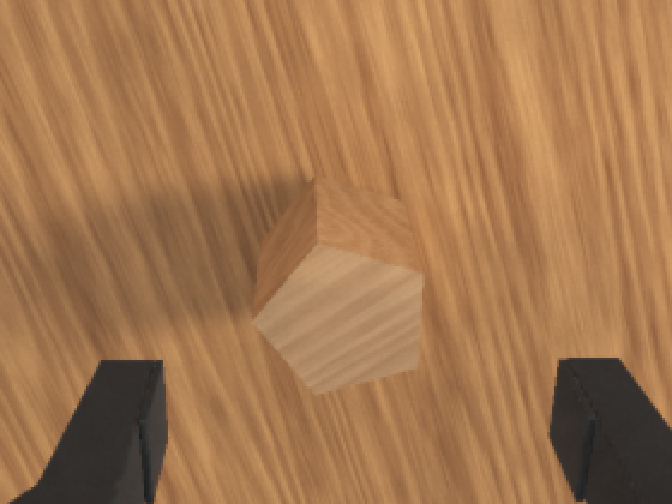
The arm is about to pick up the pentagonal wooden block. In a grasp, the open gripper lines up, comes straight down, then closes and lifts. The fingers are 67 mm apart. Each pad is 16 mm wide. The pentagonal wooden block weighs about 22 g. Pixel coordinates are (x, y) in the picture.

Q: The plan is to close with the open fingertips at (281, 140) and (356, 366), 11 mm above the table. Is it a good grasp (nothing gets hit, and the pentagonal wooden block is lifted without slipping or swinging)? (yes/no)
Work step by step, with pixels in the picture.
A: Way in: clear.
The fingers overlap it by 25 mm from their tips.
Width at the pads: 36 mm
Once gripped, the pads press on it head-on.
Weight: about 22 g
Center of mass: (341, 278), 4 mm horizontally from the middle of where it's gripped
The pads can hold that.
Answer: yes
